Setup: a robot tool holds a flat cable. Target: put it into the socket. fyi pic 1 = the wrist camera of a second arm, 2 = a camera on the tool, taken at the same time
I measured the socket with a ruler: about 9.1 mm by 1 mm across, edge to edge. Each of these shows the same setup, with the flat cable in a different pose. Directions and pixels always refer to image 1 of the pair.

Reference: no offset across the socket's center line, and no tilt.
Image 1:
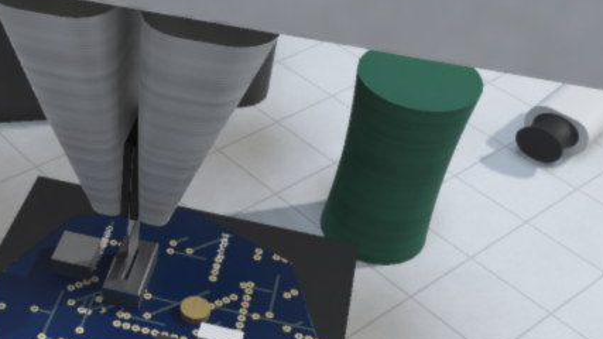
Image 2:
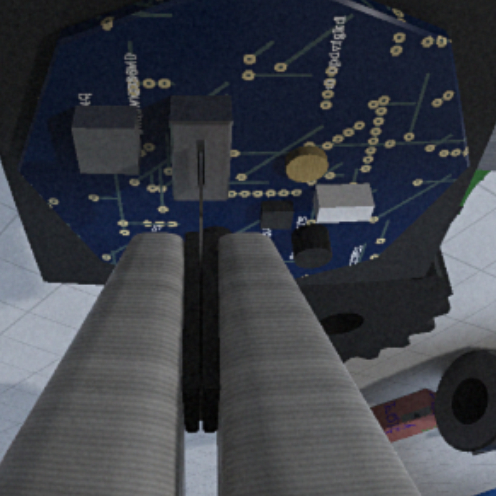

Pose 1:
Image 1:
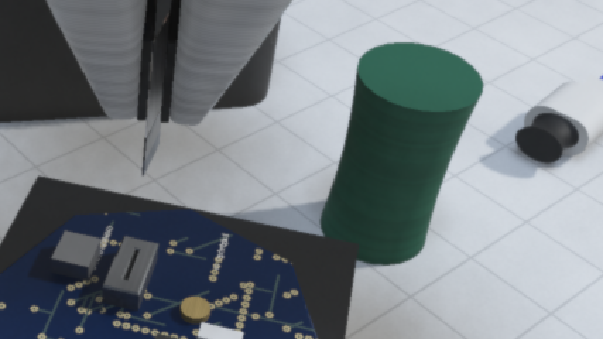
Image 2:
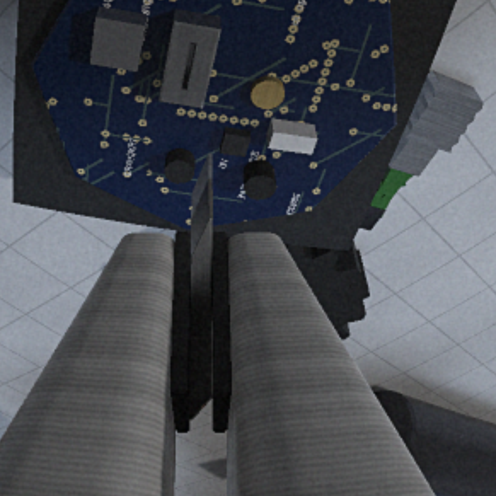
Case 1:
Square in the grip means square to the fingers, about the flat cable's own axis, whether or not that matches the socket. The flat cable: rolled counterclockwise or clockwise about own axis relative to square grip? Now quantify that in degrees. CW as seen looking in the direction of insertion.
Clockwise, 15°
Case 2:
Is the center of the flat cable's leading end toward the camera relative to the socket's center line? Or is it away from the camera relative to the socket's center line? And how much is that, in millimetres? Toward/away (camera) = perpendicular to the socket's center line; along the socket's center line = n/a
Away, 0.2 mm
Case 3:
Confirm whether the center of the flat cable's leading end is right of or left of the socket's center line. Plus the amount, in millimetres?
Right, 2.3 mm
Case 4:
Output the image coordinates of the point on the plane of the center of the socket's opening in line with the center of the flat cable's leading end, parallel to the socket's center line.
[142, 263]
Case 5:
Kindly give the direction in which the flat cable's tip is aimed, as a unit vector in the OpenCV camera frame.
[-0.02, 0.59, 0.81]

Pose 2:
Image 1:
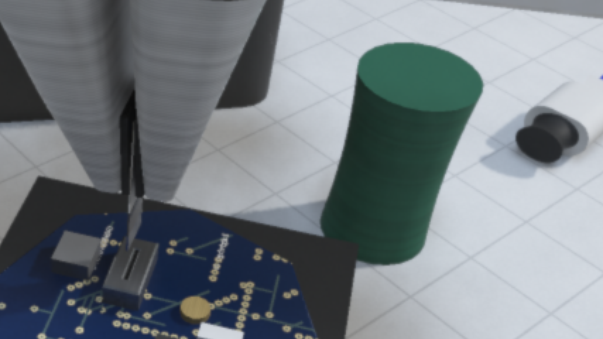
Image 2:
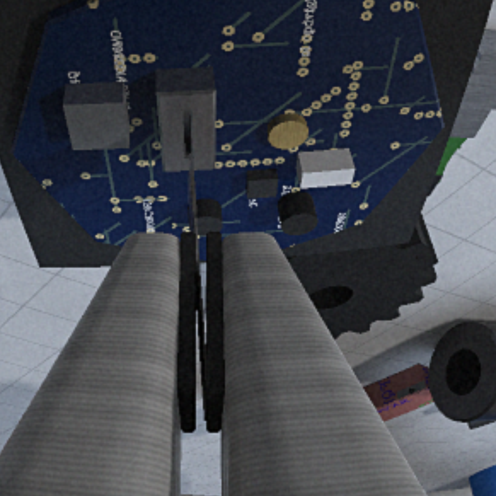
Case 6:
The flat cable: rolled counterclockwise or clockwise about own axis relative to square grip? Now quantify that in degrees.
Clockwise, 2°
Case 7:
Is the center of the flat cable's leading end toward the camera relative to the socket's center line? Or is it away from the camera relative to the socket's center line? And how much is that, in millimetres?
Away, 0.2 mm
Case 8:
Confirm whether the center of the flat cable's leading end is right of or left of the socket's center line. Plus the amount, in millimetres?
Right, 0.1 mm
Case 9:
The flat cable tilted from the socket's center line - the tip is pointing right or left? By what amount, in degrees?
0°
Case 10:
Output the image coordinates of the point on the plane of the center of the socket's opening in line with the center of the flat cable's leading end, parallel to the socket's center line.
[131, 262]
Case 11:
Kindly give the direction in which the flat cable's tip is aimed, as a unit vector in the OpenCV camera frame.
[-0.02, 0.71, 0.70]
